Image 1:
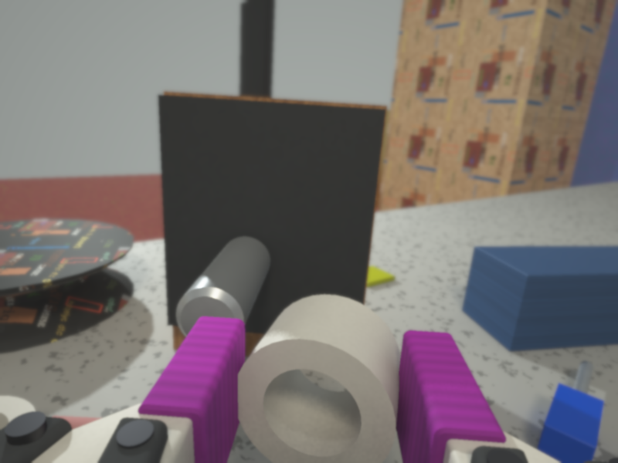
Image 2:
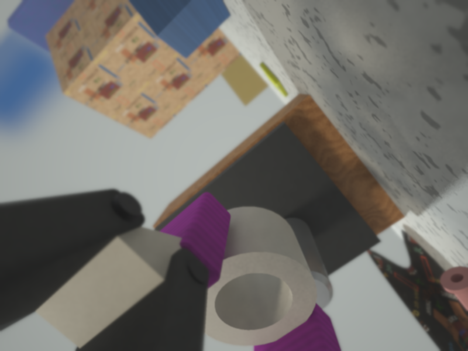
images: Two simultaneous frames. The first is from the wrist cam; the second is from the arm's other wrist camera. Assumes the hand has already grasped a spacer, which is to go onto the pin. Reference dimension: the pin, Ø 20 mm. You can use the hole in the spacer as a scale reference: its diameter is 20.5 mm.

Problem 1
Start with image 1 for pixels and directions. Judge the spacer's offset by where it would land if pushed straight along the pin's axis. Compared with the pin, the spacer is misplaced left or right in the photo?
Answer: Right
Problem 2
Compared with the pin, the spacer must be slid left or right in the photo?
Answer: Left
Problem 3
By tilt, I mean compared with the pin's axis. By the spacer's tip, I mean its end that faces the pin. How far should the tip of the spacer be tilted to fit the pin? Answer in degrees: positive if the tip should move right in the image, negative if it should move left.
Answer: -11°
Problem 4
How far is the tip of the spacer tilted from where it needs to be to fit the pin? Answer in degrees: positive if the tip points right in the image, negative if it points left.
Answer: +11°
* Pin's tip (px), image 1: (207, 321)
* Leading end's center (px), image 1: (332, 355)
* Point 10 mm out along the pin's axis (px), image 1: (195, 340)
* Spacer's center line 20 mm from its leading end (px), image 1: (312, 410)
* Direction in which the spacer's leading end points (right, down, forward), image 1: [0.27, -0.26, 0.93]
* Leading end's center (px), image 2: (245, 250)
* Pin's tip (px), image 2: (308, 296)
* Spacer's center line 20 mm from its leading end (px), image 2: (253, 299)
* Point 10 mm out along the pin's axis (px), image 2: (313, 315)
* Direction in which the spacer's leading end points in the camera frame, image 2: [-0.07, -0.42, 0.90]
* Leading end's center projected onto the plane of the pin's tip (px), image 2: (246, 232)
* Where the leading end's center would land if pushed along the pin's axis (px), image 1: (332, 329)
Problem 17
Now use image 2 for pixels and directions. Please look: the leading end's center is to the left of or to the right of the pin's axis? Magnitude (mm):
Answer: Left, 19.7 mm
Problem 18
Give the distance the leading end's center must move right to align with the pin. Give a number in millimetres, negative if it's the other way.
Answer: 19.7
